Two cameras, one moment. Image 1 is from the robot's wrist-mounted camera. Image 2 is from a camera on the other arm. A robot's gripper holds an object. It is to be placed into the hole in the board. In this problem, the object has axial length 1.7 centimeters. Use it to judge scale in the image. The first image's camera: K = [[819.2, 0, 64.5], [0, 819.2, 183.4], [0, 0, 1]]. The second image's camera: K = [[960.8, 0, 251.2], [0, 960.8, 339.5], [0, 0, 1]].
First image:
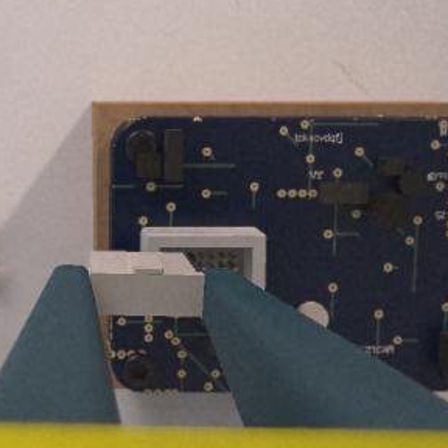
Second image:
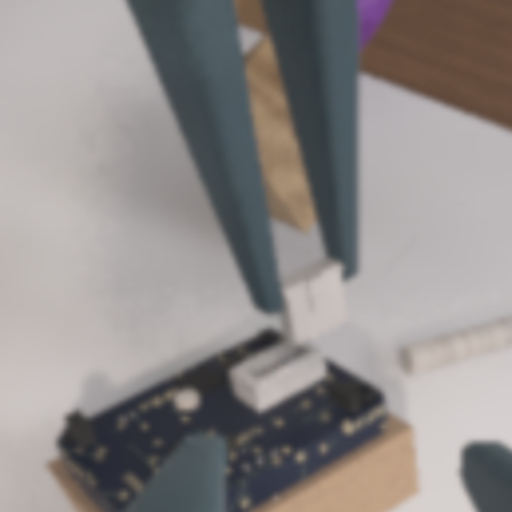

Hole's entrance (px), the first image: [205, 266]
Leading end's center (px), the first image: [135, 268]
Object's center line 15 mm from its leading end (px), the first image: [145, 291]
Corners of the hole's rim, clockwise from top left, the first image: [159, 247], [253, 247], [252, 284], [158, 284]
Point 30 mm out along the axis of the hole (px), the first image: [243, 309]
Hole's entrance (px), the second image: [276, 359]
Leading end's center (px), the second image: [315, 329]
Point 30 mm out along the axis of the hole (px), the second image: [258, 259]
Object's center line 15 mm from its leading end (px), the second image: [306, 280]
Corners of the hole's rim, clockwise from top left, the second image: [241, 368], [294, 341], [310, 351], [257, 378]
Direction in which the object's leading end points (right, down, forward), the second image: [0.19, 0.85, 0.48]
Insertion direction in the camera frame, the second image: [0.16, 0.85, 0.50]
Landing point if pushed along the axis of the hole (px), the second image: [317, 339]
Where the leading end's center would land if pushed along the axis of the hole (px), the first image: [133, 264]
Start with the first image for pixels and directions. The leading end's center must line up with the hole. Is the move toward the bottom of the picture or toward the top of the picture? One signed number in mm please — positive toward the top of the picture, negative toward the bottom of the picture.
-0.3
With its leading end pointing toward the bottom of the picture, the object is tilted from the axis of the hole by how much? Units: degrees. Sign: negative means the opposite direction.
-2
